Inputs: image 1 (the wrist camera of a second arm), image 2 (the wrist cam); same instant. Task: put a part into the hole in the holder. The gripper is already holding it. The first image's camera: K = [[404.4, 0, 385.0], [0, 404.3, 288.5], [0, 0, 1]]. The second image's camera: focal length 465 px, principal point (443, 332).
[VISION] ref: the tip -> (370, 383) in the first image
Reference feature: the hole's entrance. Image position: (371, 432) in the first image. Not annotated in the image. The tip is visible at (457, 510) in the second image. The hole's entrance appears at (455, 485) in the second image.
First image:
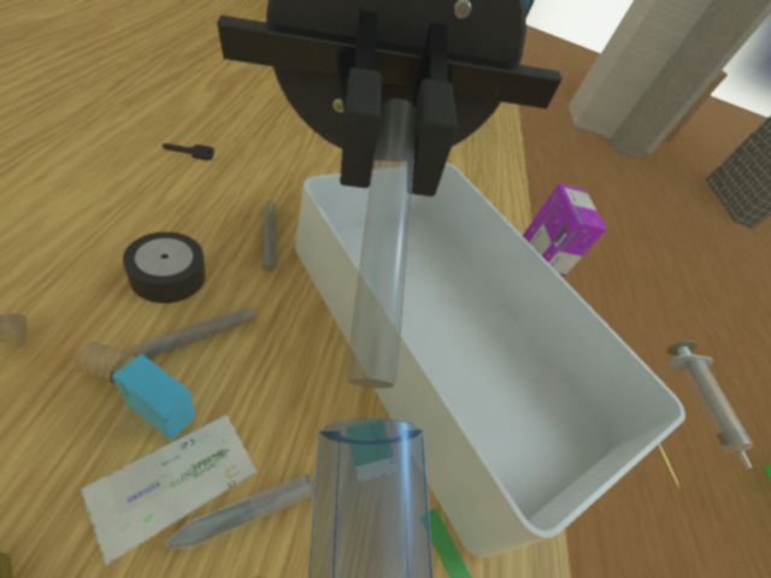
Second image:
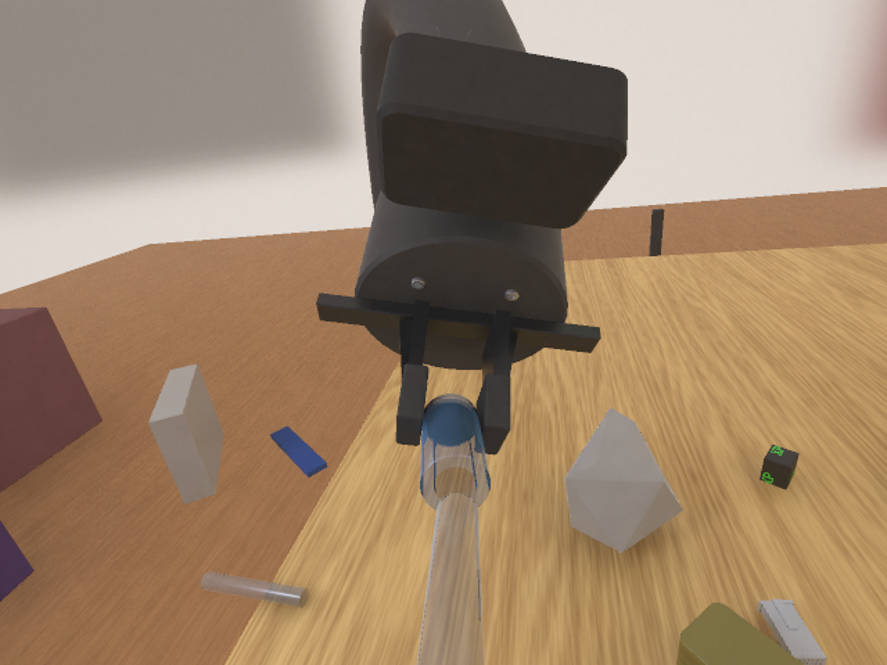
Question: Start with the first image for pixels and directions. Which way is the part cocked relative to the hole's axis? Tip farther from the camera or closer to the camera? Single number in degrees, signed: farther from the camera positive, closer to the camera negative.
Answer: 10

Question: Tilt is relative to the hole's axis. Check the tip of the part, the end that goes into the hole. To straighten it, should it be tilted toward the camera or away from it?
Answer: Toward the camera

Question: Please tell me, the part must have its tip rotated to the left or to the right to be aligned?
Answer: To the right.
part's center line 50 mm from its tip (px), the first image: (391, 182)
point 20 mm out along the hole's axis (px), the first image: (371, 336)
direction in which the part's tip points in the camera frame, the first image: [-0.09, 0.91, -0.41]
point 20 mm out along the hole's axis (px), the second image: (459, 539)
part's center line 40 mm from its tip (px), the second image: (452, 631)
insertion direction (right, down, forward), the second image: [-0.03, -0.30, 0.95]
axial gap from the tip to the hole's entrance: 10 mm
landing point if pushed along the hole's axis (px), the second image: (455, 487)
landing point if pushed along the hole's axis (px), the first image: (370, 433)
